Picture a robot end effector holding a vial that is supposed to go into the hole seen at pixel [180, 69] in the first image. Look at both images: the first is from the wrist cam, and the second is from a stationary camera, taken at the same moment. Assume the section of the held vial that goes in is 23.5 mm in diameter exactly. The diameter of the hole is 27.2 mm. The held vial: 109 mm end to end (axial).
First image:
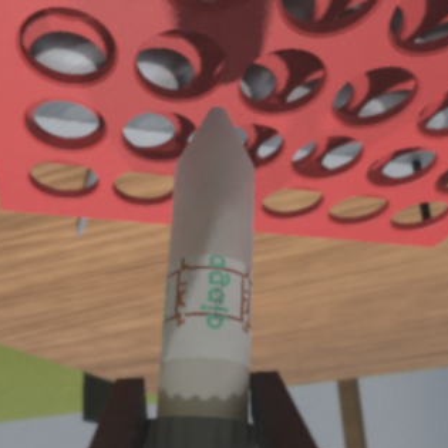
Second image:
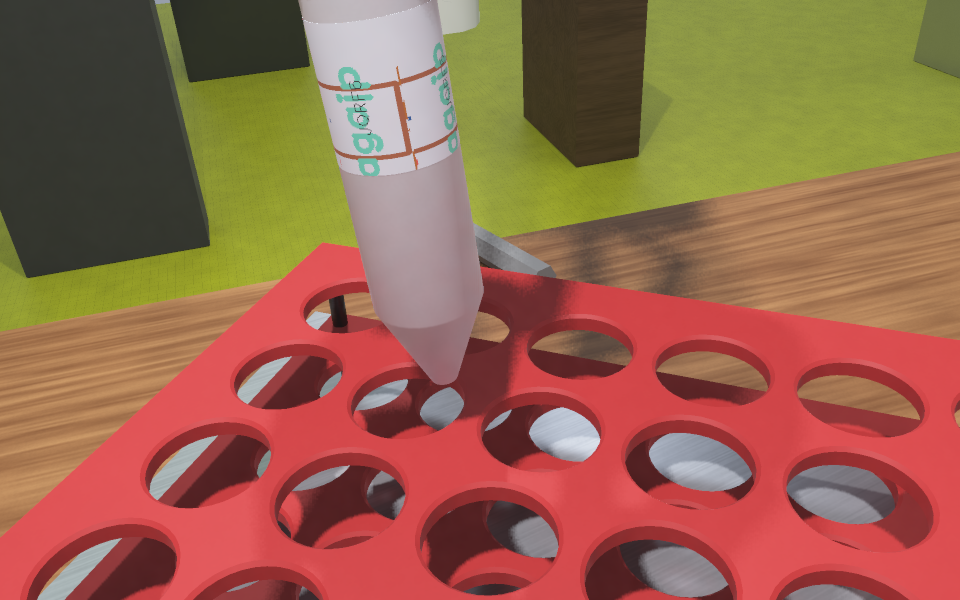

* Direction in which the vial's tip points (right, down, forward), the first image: [0.05, -0.95, 0.30]
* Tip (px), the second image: x=444, y=376
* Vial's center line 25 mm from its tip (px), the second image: x=425, y=280
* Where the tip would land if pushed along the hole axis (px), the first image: x=215, y=82
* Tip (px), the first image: x=217, y=113
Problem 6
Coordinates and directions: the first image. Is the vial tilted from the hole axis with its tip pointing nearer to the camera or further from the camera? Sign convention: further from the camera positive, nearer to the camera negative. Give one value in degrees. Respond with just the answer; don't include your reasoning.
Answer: 1
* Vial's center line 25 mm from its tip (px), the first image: x=214, y=183
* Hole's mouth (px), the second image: x=407, y=398
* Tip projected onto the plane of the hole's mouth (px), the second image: x=448, y=416
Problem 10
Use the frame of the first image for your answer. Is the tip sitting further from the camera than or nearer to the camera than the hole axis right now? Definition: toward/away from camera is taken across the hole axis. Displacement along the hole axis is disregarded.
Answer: Further
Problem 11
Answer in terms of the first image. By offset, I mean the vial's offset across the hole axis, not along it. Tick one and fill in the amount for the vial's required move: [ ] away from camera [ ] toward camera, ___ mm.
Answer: Toward camera, 6 mm
